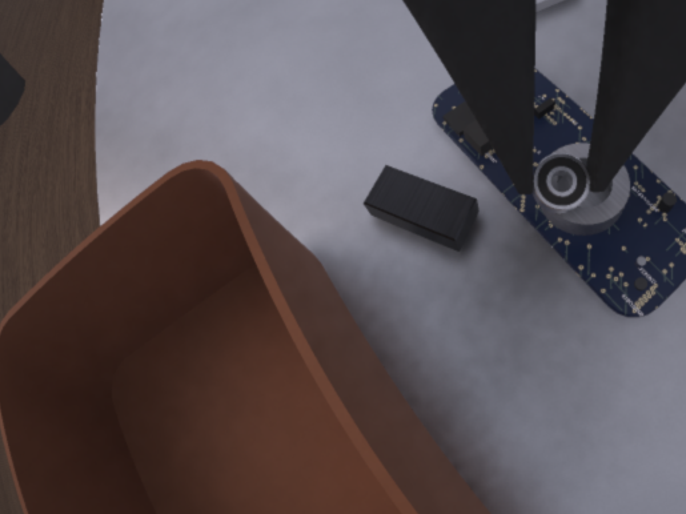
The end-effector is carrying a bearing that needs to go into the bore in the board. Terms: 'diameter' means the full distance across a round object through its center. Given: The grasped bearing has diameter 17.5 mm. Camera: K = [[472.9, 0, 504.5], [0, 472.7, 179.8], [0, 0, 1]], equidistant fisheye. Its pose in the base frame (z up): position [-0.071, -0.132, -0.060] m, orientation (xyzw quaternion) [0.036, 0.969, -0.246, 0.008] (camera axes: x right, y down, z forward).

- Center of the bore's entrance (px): (584, 181)
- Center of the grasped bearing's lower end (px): (558, 185)
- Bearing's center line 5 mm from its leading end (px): (560, 183)
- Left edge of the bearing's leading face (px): (531, 180)
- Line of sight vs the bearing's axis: 12°
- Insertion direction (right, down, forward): [0.03, 0.48, 0.88]
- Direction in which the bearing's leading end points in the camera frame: [0.00, 0.18, 0.98]
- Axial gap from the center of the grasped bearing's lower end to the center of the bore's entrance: 4 mm
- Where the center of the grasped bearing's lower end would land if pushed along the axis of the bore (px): (558, 191)
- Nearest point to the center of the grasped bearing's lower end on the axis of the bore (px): (586, 176)

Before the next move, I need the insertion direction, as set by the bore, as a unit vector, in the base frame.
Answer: [0.00, 0.00, -1.00]

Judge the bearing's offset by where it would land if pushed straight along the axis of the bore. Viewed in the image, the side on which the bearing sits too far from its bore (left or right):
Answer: Left

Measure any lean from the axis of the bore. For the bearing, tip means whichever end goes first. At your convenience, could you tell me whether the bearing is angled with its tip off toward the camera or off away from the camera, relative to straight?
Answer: Away

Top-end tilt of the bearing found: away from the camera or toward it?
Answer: The top end is tilted 17° toward the camera.

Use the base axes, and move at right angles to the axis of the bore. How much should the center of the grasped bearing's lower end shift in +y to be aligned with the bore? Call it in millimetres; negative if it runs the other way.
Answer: -3

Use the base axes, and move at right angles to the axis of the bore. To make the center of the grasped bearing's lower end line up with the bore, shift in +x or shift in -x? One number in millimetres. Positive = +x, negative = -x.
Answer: -9

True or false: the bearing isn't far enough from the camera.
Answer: True

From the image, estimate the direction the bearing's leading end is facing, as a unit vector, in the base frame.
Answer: [0.02, -0.31, -0.95]

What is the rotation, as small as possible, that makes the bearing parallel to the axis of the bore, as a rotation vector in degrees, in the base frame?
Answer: [18, 1, 0]
